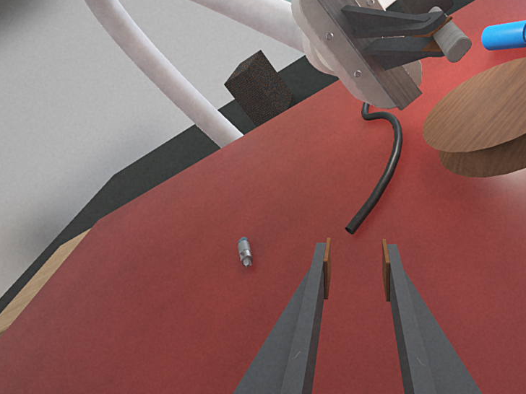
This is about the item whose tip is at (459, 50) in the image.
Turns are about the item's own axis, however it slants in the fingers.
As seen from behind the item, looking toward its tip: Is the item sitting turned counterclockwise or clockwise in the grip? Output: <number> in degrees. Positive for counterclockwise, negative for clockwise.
-17.1

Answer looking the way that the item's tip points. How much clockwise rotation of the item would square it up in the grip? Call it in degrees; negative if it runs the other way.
-17.1

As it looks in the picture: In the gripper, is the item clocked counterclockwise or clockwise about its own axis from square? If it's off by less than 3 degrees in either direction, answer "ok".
Counterclockwise
